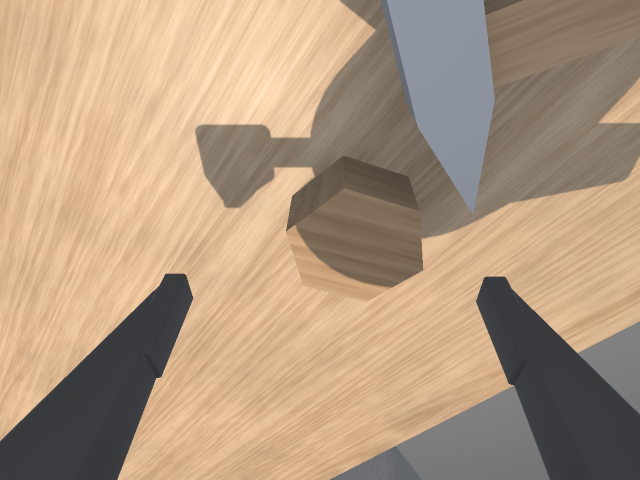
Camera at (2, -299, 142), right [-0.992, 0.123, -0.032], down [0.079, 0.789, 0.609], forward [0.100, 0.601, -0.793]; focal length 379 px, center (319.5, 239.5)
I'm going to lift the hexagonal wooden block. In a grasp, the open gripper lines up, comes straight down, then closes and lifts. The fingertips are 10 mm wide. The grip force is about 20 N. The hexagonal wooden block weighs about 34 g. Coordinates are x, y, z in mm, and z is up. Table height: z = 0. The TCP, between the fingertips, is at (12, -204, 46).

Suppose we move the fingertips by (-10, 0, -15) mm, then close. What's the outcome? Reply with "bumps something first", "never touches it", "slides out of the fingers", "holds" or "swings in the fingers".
never touches it

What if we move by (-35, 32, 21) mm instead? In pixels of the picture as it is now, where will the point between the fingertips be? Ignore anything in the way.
(441, 388)

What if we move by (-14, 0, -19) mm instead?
(368, 251)
